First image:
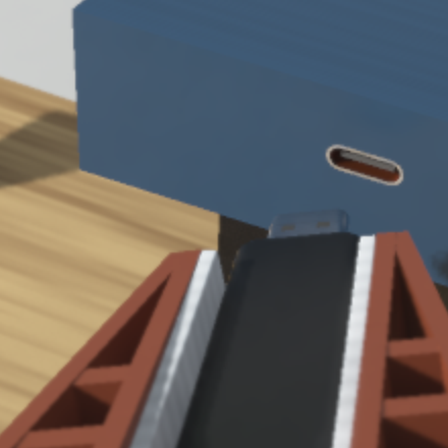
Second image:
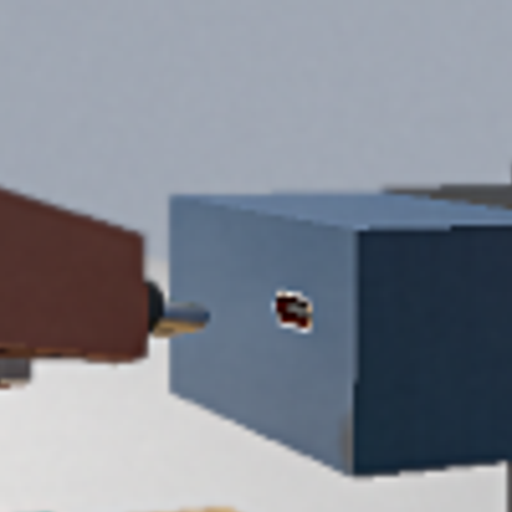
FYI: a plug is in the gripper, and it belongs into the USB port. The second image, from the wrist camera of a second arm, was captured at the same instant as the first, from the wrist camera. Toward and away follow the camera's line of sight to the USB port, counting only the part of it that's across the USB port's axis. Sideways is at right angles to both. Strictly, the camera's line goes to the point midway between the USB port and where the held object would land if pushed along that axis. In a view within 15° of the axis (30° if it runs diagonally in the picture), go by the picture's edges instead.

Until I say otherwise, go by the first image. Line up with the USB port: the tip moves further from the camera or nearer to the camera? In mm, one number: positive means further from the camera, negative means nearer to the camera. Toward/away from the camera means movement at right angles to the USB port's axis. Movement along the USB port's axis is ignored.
-1.4
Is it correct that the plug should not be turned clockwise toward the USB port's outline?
No
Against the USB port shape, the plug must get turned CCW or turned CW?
CW
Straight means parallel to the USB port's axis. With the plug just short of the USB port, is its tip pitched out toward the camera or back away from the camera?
Back away from the camera
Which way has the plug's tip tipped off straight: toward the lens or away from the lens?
Away from the lens, by 15°.
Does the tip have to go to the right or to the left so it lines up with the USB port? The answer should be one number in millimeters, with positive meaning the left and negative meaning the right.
-1.7
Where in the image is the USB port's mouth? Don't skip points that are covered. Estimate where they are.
(364, 165)
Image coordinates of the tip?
(311, 220)
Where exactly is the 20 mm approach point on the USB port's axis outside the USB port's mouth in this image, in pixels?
(294, 276)
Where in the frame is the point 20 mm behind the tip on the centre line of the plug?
(287, 331)
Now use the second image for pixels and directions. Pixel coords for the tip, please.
(184, 321)
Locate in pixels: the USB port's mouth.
(294, 311)
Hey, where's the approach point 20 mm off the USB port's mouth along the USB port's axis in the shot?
(97, 321)
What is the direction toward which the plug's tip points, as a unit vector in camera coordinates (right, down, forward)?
[0.72, 0.08, 0.69]
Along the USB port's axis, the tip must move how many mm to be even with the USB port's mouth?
10.7 mm
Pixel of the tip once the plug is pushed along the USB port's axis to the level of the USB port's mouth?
(285, 316)
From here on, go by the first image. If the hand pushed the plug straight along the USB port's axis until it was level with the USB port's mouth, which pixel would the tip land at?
(347, 164)
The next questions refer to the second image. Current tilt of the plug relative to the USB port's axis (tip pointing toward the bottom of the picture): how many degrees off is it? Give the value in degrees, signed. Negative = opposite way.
8
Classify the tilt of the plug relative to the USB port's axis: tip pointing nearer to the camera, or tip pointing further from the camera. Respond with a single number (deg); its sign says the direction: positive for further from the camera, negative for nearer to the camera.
17
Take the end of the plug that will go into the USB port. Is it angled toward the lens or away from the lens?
Away from the lens
